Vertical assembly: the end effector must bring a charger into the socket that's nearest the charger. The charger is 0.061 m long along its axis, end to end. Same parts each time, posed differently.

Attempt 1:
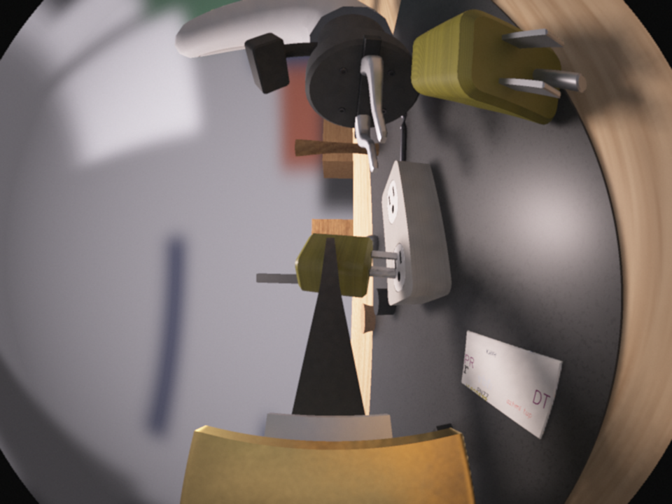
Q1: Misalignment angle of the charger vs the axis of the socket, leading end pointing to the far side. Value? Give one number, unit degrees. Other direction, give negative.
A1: -13
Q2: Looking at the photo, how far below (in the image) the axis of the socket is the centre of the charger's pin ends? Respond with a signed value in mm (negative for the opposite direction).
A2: 1
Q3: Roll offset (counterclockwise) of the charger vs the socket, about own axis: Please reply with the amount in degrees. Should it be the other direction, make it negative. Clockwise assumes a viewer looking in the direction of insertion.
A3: 36
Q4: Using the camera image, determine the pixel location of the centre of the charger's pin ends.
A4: [396, 269]
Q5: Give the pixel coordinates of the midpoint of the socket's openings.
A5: [398, 267]
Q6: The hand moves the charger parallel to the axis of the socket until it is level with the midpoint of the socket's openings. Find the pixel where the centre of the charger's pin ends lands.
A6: [399, 269]

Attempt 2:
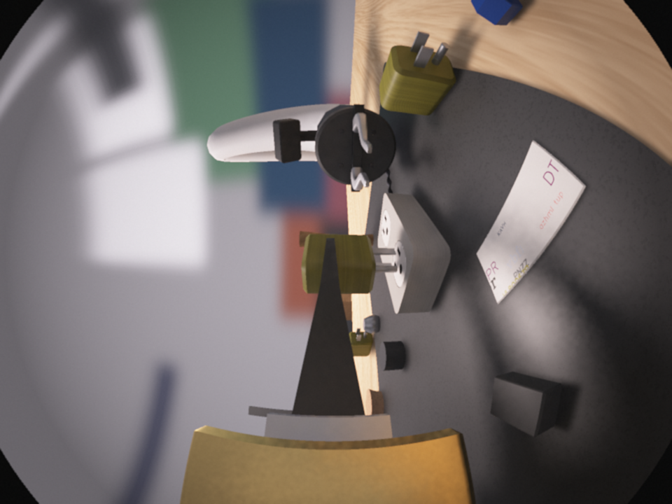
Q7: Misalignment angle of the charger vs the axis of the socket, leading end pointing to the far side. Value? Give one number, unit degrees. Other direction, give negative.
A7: 0
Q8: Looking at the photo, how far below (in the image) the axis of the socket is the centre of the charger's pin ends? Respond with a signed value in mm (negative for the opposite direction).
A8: 0
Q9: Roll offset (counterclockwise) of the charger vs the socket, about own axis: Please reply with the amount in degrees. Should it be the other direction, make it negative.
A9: 0
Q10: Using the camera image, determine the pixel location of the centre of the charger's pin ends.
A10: [395, 263]
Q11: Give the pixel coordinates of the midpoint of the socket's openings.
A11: [398, 263]
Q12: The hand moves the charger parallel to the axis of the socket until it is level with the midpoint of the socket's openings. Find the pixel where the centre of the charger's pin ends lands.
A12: [398, 263]

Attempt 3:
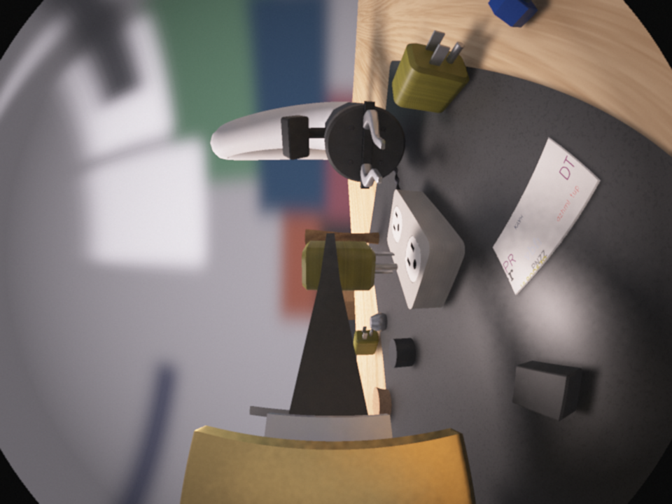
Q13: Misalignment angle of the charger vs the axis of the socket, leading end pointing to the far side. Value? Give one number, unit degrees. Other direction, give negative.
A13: 0
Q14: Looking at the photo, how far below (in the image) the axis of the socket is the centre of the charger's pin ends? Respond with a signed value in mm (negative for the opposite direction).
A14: 4
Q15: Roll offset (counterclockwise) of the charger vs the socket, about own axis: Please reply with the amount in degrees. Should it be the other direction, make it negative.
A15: 23
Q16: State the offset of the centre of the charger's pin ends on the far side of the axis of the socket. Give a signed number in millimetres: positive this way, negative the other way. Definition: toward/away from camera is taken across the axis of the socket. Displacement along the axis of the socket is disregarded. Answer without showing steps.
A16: 2
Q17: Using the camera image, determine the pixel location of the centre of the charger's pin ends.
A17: [394, 264]
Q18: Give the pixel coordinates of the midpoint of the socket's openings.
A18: [412, 259]
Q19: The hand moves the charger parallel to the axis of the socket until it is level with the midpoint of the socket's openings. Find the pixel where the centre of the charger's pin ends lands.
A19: [411, 264]

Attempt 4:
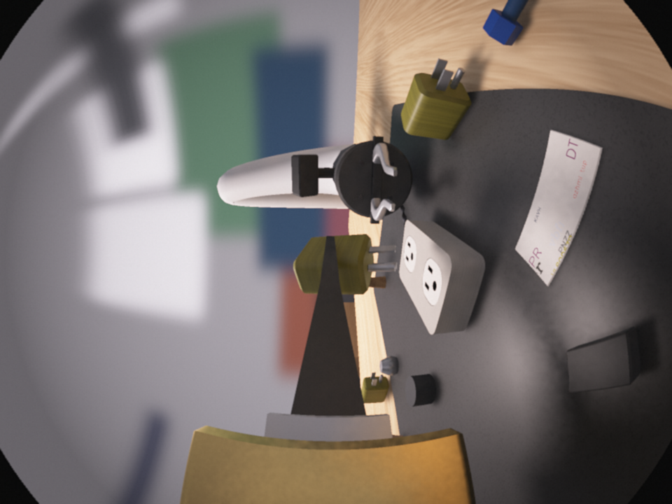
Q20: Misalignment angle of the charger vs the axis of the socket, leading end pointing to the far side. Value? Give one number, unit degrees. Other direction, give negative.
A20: -20
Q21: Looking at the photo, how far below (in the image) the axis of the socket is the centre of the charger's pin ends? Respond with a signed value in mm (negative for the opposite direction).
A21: -13
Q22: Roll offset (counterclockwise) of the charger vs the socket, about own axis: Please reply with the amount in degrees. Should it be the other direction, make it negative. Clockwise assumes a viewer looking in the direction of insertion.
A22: -9
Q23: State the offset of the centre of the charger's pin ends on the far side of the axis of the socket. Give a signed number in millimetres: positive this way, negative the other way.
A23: -5
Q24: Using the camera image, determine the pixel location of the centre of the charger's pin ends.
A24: [395, 261]
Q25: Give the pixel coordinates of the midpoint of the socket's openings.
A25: [431, 281]
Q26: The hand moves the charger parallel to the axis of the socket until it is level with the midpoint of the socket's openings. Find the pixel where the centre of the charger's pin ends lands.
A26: [434, 262]

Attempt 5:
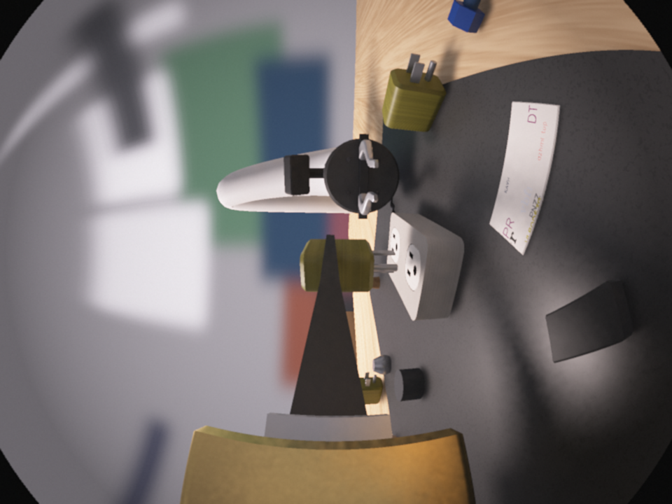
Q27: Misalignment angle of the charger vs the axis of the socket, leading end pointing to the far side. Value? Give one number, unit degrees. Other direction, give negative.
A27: -3
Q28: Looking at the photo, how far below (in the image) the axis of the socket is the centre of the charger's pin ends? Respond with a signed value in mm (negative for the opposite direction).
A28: -2
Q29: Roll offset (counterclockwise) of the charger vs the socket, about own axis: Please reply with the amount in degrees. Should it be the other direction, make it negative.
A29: 0
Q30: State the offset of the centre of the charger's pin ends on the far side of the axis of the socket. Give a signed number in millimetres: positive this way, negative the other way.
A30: 4
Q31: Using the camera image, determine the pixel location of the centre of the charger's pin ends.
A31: [395, 264]
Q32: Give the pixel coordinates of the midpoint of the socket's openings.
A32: [412, 267]
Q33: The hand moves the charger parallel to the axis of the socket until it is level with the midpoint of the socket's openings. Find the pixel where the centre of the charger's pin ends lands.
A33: [410, 264]

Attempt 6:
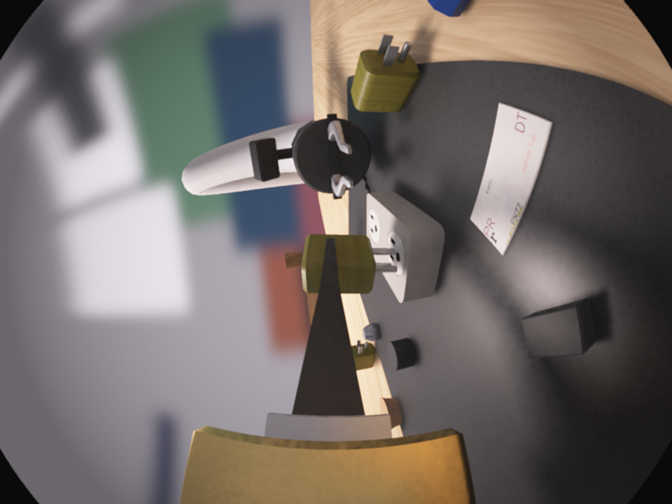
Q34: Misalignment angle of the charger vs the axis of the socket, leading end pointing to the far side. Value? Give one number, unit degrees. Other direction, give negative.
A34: -5
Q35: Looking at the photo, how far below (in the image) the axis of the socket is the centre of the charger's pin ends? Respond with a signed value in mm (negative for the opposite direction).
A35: 7
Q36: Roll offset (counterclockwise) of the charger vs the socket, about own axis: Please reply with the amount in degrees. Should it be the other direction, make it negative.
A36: -7
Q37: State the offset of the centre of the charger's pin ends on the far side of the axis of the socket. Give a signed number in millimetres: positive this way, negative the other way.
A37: -3
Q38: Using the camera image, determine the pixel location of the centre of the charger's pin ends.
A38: [395, 263]
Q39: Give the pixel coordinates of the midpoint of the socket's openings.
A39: [394, 252]
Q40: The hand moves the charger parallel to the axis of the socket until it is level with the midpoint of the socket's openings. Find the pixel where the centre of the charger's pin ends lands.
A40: [397, 263]

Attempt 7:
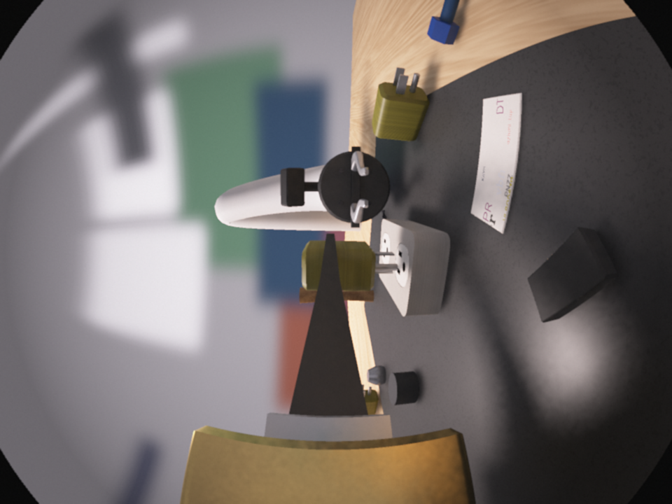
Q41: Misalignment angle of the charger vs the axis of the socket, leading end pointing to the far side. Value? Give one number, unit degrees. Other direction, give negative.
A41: 0
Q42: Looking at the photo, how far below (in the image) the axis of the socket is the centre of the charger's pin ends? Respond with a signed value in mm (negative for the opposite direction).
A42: 0
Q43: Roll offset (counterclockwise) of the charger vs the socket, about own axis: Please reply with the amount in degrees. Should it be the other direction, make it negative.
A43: 0
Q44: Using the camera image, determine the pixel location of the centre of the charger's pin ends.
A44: [394, 264]
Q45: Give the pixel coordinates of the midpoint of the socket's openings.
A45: [401, 264]
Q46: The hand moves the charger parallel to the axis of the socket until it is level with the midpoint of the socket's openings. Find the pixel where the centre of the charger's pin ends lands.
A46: [401, 264]

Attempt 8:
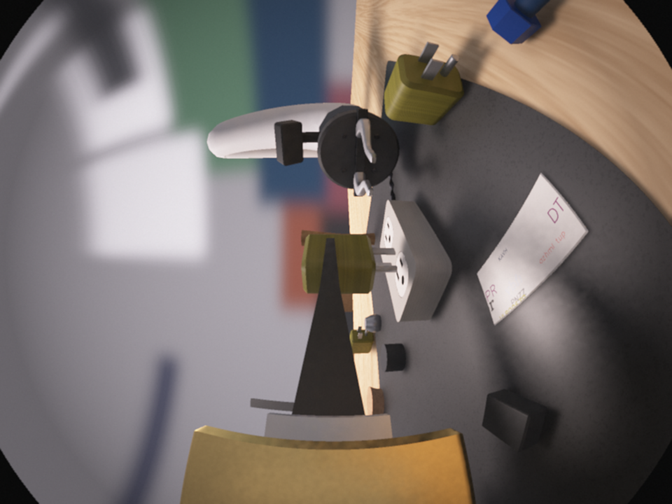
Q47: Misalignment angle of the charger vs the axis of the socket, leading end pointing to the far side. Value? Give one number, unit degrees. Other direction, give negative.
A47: 0
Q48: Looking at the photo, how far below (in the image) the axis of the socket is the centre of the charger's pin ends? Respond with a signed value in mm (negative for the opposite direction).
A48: -7
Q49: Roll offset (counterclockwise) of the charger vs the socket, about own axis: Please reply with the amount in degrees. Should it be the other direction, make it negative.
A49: 2
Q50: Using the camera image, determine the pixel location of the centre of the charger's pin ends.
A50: [395, 263]
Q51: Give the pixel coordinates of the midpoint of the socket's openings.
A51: [400, 274]
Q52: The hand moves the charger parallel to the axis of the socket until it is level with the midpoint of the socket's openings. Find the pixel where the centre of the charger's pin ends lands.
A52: [402, 263]
